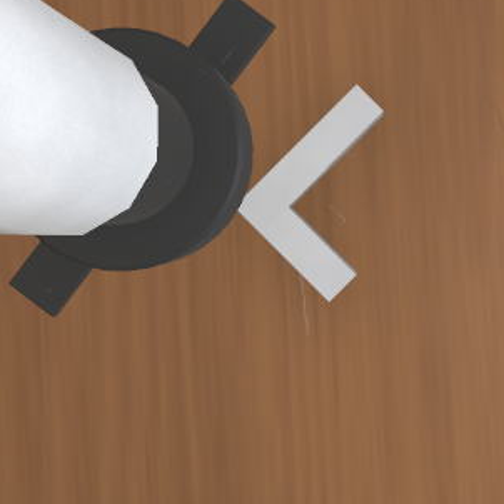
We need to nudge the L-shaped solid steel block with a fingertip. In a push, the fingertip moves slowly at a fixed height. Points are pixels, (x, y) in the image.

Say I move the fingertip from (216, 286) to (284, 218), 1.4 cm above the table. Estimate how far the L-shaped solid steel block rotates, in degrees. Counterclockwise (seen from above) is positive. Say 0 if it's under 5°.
0
